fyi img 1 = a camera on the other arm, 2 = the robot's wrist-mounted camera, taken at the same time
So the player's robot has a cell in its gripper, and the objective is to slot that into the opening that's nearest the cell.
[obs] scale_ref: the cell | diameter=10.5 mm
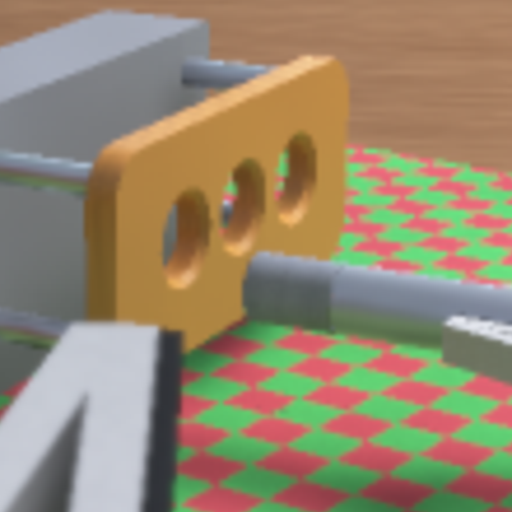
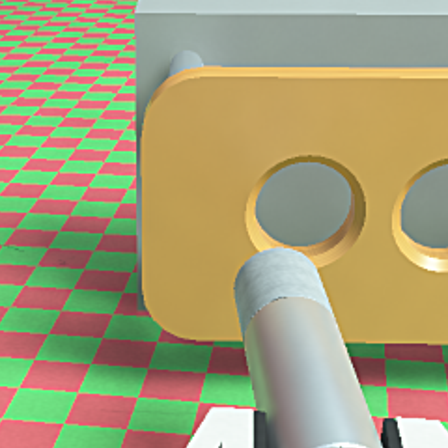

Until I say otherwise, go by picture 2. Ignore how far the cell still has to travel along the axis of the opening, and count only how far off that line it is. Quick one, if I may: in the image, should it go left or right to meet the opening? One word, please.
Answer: right
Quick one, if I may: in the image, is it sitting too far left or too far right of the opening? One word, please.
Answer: left
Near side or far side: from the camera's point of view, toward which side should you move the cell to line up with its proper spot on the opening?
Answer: Near side
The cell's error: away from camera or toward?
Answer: Away from the camera.
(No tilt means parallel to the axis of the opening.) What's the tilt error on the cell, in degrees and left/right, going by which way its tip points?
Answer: 3° left
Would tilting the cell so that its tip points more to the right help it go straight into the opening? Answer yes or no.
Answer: yes
